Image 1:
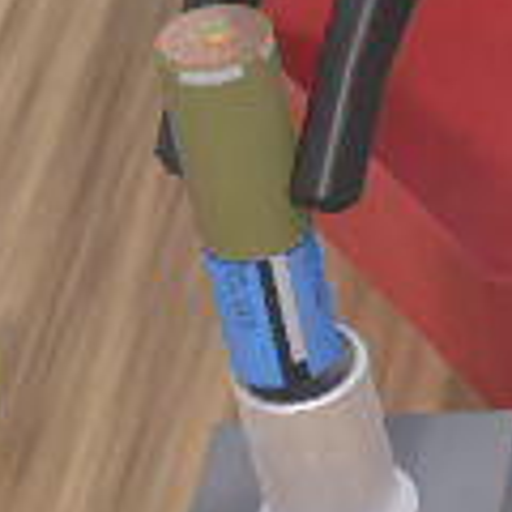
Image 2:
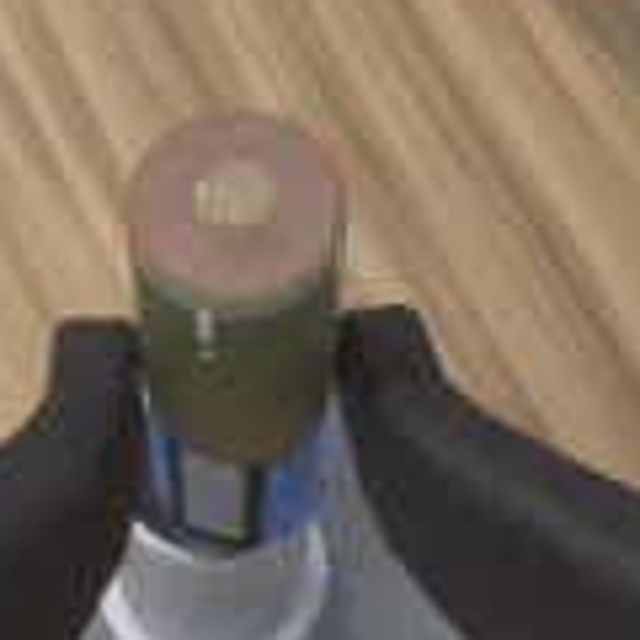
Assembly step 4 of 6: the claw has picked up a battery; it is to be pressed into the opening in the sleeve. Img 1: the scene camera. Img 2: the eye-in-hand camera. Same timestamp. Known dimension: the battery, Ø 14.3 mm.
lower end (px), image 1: (284, 352)
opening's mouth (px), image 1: (298, 363)
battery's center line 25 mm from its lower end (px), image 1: (249, 199)
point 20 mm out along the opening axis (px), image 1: (267, 243)
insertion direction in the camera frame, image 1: [0.08, 0.78, 0.62]
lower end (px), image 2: (240, 469)
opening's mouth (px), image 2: (210, 467)
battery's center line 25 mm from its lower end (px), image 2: (238, 353)
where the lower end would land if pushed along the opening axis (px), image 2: (240, 471)
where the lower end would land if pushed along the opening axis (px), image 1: (285, 356)

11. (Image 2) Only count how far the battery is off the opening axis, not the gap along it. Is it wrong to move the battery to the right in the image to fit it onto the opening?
Yes

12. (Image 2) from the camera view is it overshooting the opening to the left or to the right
to the right

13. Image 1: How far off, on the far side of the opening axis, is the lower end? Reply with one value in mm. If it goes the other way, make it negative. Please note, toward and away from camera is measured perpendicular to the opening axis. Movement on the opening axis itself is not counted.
2
